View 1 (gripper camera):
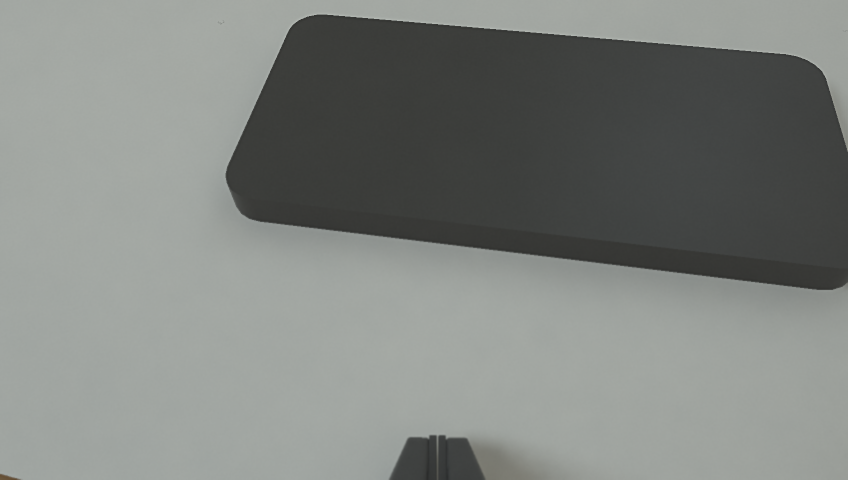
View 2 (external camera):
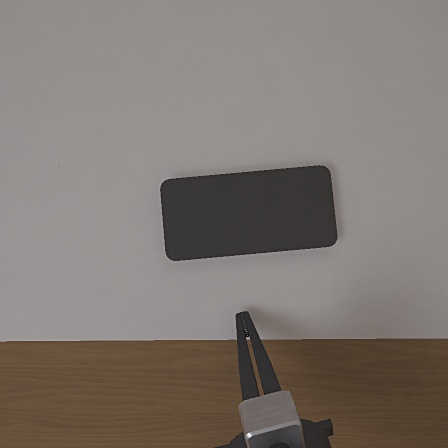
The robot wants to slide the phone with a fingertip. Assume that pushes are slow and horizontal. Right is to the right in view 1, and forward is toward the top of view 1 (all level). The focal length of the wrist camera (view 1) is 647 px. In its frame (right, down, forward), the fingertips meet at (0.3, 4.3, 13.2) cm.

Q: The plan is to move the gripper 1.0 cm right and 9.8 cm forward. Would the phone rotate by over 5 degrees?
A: Yes.

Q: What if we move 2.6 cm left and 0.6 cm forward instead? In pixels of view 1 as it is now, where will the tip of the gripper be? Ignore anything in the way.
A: (315, 422)
